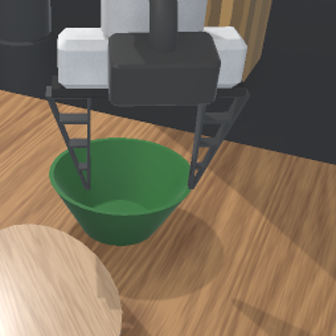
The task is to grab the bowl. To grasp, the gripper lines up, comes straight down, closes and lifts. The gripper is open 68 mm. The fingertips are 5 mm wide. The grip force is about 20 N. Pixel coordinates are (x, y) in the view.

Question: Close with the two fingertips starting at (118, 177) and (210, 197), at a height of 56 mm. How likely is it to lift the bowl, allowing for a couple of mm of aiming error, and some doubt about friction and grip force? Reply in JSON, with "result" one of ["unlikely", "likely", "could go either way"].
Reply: {"result": "unlikely"}
